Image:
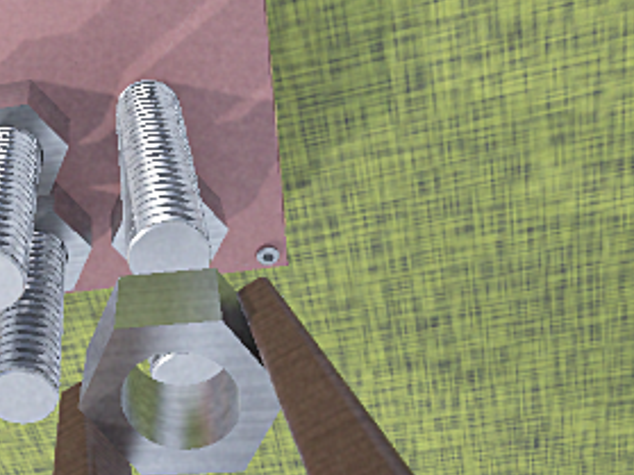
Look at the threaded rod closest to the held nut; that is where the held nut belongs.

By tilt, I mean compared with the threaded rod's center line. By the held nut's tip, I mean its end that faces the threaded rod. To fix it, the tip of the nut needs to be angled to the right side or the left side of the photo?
It needs to be angled to the left side.
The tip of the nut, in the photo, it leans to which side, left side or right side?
right
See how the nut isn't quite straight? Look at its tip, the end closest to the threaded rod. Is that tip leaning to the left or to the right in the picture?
Right
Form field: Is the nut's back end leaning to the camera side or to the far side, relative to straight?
The back end leans 9° to the camera side.
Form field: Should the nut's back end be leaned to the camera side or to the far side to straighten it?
The back end should be leaned 9° to the far side.
